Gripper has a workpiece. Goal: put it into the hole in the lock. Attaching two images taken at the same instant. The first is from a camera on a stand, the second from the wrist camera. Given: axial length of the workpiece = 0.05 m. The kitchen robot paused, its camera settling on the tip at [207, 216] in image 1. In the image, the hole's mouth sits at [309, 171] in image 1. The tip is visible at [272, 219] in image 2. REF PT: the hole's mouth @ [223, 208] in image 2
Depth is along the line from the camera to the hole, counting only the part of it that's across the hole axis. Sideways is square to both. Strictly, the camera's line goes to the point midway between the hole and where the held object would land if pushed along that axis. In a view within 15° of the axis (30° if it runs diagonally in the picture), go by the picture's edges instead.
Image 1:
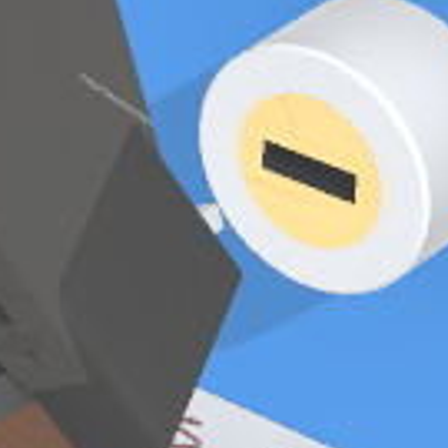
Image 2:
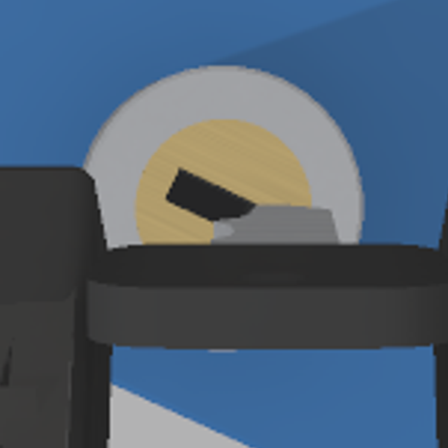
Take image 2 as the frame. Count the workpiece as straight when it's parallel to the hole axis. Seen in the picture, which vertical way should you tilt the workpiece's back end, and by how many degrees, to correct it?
Up, 3.5°
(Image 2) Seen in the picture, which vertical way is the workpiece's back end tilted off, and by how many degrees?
Down, 3.5°
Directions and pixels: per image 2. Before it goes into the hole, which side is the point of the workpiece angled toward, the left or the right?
It's angled toward the right.
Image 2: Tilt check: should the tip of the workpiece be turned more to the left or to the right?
left
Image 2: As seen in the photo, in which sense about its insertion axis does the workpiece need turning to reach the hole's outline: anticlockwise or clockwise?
clockwise
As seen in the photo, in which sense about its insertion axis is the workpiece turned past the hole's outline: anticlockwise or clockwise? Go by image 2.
anticlockwise
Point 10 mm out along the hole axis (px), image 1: [243, 214]
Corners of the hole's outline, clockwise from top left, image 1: [263, 138], [357, 174], [355, 204], [262, 167]
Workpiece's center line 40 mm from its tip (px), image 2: [272, 292]
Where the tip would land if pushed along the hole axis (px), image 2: [257, 213]
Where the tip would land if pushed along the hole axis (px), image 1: [282, 168]
